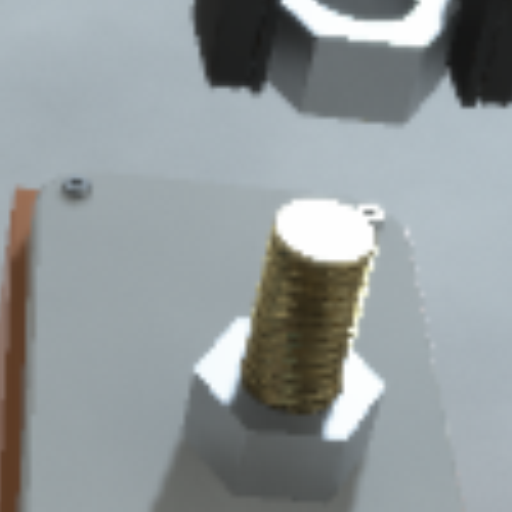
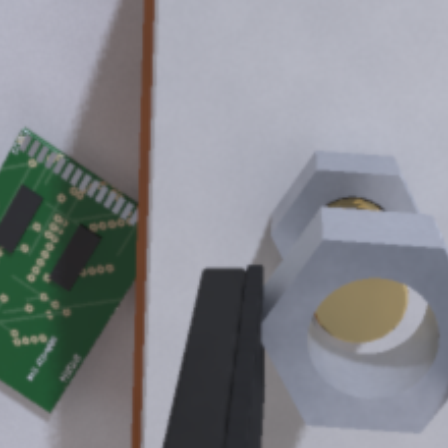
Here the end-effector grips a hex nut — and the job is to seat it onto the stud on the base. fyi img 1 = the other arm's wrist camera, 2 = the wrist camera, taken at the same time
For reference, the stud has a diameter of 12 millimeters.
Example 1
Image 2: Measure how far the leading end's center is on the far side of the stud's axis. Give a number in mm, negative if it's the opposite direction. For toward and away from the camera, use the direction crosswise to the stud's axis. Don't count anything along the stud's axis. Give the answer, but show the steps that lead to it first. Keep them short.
Image 2: leading end at [367, 298], stud at [359, 300]
Image 1: leading end at [342, 71], stud at [325, 229]
Let g be the gap along the axis, d the offset away from image 2's camera, and s the offset to the right in image 2
s ≈ 0.8 mm
In image 2 it looks 0.0 mm out along the axis: 0.38 g + 0.92 d - 0.01 s = 0.0
In image 1 it looks 16.9 mm out along the axis: 0.81 g - 0.52 d + 0.26 s = 16.9
Solving: g = 16.3 mm, d = -6.7 mm
So: -6.7
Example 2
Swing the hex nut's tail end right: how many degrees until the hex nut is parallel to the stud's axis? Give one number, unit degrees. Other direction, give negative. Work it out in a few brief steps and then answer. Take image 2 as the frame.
Leading end at [367, 298]
10 mm back along its center line: [373, 338]
If it were straight, that would be at [373, 338]
The difference has a component of 0.0 px right
At about 10.61 px/mm, that's 0.0 / 10.61 = 0.0 mm
Its tail end leans asin(0.0 / 10) = 0° that way
So: 0
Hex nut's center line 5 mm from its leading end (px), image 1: [351, 32]
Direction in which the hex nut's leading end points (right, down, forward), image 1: [-0.19, 0.82, 0.54]
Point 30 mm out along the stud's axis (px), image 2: [375, 421]
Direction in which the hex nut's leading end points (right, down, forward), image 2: [0.01, -0.35, 0.94]
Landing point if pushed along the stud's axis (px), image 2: [359, 246]
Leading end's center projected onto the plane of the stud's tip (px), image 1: [314, 192]
